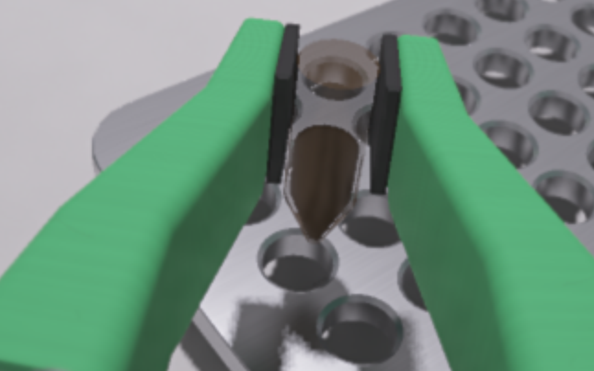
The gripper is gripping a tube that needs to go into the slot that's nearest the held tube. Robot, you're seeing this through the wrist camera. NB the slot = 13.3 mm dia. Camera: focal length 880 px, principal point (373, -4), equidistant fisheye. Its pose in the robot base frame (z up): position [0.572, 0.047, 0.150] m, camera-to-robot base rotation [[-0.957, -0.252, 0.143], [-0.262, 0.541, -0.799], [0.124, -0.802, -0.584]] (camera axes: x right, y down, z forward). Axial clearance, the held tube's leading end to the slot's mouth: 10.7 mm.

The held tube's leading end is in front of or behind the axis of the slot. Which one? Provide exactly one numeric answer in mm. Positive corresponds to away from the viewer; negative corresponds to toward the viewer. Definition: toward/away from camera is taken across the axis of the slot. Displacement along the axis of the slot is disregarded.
-3
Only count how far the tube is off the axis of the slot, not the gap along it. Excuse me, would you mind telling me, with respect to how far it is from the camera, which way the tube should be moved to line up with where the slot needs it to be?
Farther from the camera
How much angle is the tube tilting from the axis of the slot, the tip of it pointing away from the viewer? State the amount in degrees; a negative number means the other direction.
-4
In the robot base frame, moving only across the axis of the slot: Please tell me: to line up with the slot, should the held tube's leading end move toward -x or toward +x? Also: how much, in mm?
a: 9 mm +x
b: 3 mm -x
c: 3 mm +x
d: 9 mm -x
c
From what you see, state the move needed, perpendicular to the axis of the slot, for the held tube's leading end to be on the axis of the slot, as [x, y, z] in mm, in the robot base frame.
[3.0, -2.1, 0.0]
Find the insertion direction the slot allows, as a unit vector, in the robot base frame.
[0.00, 0.00, -1.00]
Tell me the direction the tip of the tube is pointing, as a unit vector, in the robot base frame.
[-0.01, 0.07, -1.00]
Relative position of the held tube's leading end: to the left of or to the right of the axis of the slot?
right
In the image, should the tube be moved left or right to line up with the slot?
Left
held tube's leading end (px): (314, 237)
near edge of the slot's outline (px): (294, 288)
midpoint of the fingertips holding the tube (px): (335, 78)
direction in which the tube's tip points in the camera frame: [-0.14, 0.84, 0.52]
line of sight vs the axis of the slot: 37°
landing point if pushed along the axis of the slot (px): (309, 273)
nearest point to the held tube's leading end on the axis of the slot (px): (301, 224)
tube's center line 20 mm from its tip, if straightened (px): (323, 160)
